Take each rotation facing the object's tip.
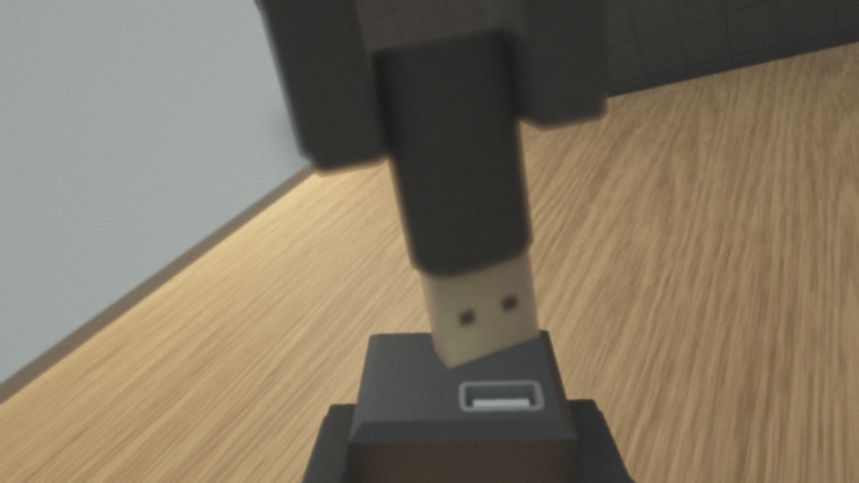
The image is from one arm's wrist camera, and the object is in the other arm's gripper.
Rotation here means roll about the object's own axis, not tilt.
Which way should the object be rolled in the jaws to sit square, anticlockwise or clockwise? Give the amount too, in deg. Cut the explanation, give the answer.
Anticlockwise, 12°

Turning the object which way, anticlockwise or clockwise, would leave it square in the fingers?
Anticlockwise
